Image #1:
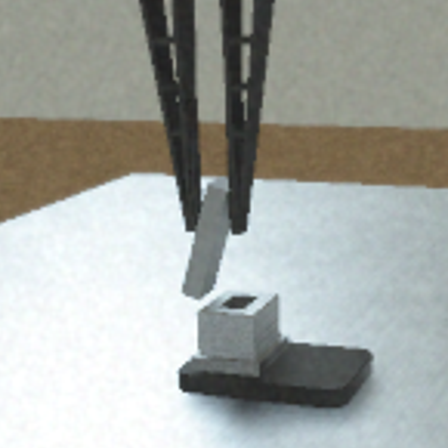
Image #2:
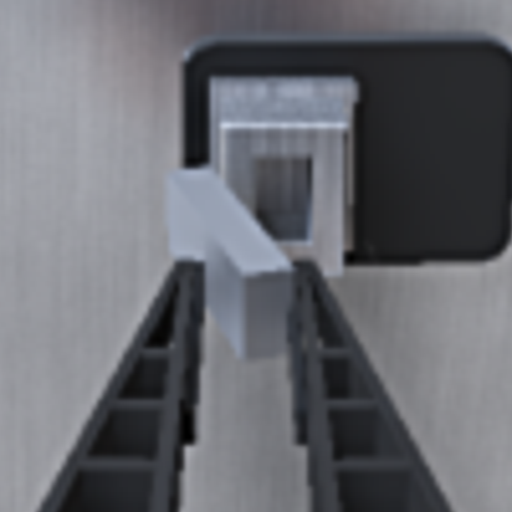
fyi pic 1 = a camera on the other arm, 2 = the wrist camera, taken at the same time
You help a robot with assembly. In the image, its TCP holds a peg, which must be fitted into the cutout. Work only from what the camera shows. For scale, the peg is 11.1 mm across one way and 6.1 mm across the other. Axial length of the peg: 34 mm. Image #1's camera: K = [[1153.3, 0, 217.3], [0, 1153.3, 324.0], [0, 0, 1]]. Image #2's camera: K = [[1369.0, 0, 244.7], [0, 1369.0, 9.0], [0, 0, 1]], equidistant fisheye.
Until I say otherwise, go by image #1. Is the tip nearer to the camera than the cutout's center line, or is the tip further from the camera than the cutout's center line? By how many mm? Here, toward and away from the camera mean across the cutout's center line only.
Further, 4.9 mm

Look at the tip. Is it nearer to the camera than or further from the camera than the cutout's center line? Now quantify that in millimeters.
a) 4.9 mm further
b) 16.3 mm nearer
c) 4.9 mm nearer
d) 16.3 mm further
a

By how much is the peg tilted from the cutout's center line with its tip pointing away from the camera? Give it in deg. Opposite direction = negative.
8.0

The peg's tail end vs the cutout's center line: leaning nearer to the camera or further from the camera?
Nearer

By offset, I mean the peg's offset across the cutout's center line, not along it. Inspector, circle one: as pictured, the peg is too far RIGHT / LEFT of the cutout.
Left

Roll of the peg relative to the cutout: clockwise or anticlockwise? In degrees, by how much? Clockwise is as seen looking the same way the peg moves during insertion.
0.0 degrees

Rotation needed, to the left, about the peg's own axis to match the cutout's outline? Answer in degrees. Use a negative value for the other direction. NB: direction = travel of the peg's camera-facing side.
0.0

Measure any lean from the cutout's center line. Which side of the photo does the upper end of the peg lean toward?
The right.

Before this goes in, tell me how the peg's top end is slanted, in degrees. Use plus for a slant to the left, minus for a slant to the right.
-15.6°
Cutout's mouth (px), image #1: (238, 301)
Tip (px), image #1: (197, 291)
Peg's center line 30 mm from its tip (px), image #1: (221, 196)
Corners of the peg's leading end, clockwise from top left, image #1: (180, 293), (195, 282), (214, 289), (199, 301)
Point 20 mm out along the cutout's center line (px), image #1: (236, 234)
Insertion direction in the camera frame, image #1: [0.04, 0.95, 0.31]
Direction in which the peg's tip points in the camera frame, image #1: [-0.23, 0.88, 0.42]
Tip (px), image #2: (189, 207)
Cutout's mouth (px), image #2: (283, 201)
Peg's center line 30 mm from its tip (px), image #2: (257, 300)
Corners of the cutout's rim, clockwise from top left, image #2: (255, 157), (312, 157), (310, 244), (255, 244)
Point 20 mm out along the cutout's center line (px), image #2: (287, 259)
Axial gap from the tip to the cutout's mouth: 2.1 mm
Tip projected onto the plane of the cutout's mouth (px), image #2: (189, 201)
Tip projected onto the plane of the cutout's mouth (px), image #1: (197, 298)

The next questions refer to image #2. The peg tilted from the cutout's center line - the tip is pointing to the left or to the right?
Left

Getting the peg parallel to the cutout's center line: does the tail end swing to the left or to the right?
Left
